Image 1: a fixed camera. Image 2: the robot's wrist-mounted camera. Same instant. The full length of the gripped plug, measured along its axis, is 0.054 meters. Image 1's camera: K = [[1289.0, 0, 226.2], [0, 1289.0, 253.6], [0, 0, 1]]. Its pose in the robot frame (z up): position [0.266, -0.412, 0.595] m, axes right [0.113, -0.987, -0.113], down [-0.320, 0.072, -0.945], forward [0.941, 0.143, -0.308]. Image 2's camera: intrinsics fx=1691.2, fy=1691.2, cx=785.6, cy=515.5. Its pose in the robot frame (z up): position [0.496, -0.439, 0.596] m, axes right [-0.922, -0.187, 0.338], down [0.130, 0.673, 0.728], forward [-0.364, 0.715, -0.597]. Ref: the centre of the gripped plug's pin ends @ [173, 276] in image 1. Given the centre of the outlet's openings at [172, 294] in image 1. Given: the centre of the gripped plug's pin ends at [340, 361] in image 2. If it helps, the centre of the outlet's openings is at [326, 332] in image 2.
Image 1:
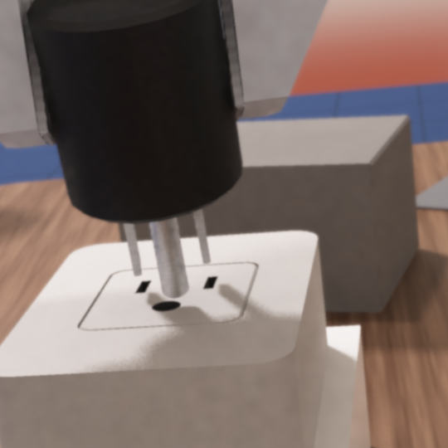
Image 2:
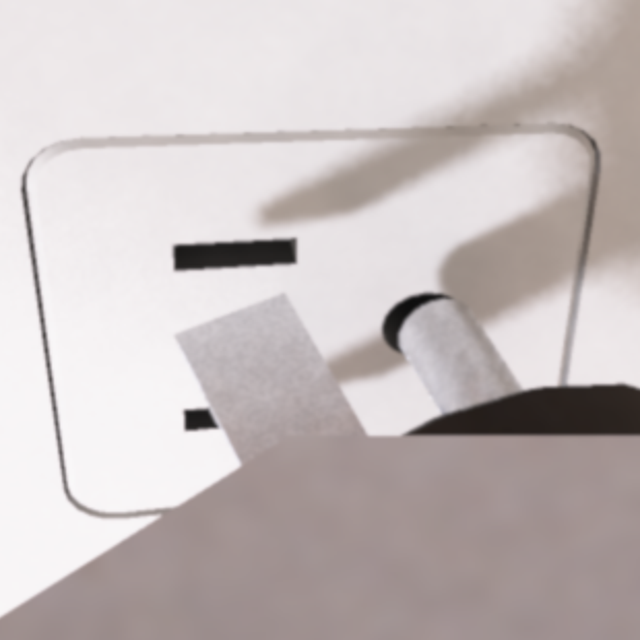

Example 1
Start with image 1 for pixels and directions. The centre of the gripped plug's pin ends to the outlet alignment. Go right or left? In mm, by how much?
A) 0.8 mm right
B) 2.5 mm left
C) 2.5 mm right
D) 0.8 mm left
D

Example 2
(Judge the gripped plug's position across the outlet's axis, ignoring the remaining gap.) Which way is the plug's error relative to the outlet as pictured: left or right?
Right

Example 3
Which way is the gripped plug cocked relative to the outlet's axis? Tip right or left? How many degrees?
right, 3 degrees

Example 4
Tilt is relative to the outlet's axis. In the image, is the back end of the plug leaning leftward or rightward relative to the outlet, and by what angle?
Leftward, 3°

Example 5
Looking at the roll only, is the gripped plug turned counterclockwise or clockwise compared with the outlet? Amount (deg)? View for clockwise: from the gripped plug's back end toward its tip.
counterclockwise, 13 degrees

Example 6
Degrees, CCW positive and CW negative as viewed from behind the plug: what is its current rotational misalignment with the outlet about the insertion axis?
13°

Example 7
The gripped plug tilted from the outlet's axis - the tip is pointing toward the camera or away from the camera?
away

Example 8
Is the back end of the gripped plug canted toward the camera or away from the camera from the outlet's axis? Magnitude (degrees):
toward, 11 degrees

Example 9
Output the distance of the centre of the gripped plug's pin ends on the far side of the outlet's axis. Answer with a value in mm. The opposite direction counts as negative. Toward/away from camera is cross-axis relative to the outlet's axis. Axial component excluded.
-0.3

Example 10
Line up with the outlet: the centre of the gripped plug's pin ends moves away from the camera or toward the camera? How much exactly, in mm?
away, 0.3 mm
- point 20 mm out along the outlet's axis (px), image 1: [157, 188]
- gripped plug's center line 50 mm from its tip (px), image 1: [123, 11]
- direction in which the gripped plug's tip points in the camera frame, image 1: [0.14, 0.86, 0.49]
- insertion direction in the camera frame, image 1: [0.11, 0.94, 0.31]
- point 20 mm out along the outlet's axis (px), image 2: [393, 580]
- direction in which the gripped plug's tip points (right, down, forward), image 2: [-0.51, -0.69, 0.51]
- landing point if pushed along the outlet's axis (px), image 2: [330, 321]
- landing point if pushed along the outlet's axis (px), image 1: [176, 294]

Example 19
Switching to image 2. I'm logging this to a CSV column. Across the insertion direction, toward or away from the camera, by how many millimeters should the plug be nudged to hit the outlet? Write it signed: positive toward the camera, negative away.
-0.8

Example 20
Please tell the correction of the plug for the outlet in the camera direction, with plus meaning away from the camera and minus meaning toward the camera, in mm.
+0.8 mm
